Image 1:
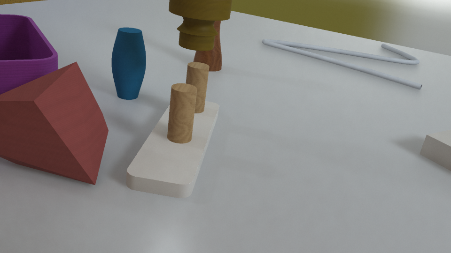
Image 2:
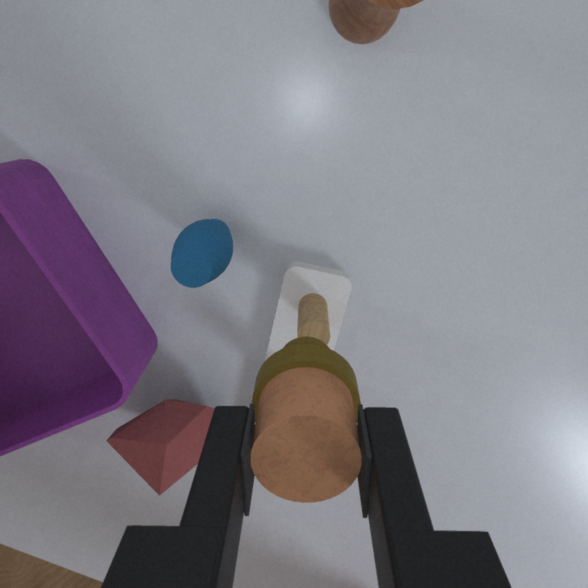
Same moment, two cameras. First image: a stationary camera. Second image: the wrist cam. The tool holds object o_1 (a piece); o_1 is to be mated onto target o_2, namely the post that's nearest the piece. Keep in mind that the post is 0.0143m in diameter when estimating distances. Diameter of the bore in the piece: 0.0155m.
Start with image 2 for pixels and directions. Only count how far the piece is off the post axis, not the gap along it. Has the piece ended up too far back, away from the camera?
Yes

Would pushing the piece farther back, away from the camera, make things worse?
Yes

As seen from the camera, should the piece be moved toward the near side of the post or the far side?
near

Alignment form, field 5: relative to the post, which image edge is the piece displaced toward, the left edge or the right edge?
Left edge
